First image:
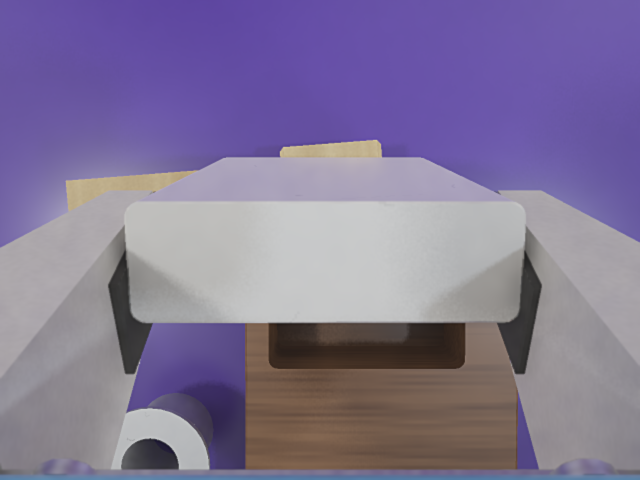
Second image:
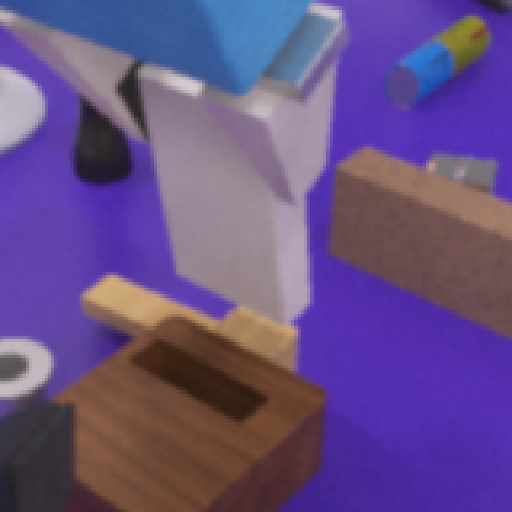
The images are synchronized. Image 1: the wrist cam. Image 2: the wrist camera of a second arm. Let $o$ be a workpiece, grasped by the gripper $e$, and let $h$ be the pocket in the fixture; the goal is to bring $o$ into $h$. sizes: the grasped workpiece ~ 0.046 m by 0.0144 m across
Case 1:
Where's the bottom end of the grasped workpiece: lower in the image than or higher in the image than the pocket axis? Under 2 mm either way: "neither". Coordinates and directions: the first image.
Higher

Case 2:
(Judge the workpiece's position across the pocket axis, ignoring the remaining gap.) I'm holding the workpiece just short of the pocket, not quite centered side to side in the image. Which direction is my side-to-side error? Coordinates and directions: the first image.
Leftward.

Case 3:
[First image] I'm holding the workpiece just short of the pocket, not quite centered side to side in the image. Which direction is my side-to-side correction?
Rightward.

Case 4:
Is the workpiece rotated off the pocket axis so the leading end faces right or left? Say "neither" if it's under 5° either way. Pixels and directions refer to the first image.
neither

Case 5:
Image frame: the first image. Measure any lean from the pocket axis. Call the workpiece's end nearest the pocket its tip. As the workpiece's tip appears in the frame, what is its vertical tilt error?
Tip tilted up

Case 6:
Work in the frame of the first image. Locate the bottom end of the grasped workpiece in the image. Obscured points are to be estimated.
(323, 190)

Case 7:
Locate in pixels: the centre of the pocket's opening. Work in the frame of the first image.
(366, 337)

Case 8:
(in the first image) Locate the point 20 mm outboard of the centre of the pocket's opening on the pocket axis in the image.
(372, 353)

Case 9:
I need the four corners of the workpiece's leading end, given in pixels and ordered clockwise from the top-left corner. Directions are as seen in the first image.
(217, 157), (429, 157), (427, 222), (219, 222)

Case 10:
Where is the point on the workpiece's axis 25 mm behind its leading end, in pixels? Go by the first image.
(323, 206)

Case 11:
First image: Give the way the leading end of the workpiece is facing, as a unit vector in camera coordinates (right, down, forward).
[-0.01, -0.19, 0.98]

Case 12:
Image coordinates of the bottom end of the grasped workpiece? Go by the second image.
(242, 286)

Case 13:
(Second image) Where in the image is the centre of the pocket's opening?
(197, 378)

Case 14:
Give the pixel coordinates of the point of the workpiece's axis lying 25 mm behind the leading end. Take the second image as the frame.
(234, 225)

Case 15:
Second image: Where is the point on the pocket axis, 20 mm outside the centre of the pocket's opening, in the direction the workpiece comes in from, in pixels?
(195, 326)

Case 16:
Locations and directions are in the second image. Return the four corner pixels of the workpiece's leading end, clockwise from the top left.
(174, 273), (202, 248), (313, 300), (285, 328)

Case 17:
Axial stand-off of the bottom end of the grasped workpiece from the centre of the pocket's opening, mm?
10 mm

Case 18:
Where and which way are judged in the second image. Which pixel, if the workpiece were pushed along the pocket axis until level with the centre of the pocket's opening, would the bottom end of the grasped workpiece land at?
(242, 312)

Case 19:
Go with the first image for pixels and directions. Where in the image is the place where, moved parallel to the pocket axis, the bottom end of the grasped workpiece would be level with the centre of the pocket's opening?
(323, 192)

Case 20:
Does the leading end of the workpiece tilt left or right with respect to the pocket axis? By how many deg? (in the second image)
6° right

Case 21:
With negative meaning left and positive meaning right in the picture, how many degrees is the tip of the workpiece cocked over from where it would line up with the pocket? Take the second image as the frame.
6°

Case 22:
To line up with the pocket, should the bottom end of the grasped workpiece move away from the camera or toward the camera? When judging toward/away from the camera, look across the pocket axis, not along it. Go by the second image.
Toward
